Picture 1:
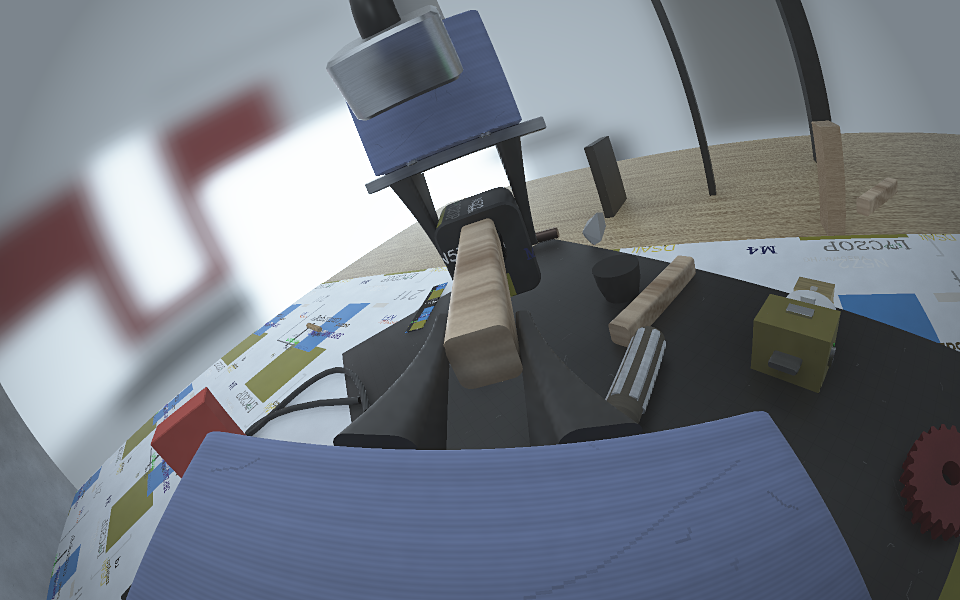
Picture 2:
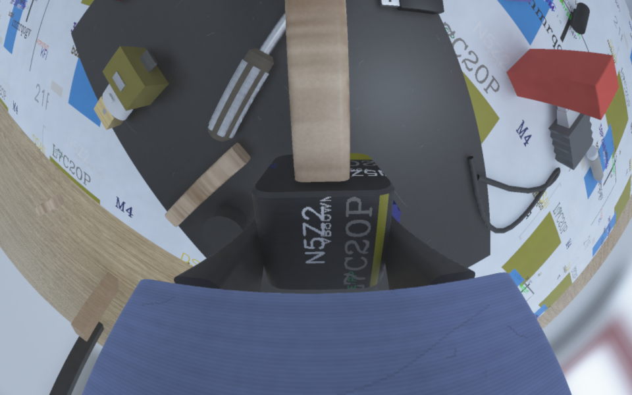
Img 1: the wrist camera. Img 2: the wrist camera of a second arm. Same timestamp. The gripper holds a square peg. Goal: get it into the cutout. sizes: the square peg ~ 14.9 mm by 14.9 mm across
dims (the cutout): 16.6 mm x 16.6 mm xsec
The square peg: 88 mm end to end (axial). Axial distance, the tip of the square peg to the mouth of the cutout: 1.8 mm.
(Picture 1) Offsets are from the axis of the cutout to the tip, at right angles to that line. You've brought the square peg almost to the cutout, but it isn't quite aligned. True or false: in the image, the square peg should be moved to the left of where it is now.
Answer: False

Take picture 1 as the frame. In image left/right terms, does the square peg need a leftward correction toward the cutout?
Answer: No

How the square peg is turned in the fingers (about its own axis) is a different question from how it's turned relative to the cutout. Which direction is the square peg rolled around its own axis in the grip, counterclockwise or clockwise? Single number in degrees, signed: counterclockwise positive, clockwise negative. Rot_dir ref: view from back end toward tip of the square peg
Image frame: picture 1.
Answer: 17

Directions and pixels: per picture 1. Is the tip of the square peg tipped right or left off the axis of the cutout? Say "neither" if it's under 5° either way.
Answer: neither

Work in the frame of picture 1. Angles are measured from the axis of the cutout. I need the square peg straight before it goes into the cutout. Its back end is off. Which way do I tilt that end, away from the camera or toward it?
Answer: Away from the camera.

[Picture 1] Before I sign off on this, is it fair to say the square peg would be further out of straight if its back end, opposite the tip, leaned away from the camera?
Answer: No

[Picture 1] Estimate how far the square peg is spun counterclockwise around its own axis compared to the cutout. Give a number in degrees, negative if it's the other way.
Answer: -1

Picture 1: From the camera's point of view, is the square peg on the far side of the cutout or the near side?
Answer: The near side

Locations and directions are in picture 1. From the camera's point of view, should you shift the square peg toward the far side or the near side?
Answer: The far side

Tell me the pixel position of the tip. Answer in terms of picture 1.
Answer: (480,237)

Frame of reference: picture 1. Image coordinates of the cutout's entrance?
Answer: (485,250)

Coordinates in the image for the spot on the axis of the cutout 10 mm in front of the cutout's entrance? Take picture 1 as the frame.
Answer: (486,259)

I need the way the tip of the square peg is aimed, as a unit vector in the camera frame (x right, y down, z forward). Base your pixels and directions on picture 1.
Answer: [-0.01, -0.46, 0.89]

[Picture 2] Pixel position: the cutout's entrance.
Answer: (323,171)

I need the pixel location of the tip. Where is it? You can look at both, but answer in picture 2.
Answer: (322,172)

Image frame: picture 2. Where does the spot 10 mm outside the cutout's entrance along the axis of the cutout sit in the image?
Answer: (322,140)

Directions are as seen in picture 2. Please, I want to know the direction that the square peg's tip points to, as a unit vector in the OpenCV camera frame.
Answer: [0.04, 0.90, 0.43]

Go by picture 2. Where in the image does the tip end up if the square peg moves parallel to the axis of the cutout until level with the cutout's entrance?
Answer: (322,177)

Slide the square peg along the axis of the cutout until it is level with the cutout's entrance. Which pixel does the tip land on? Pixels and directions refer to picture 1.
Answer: (480,236)
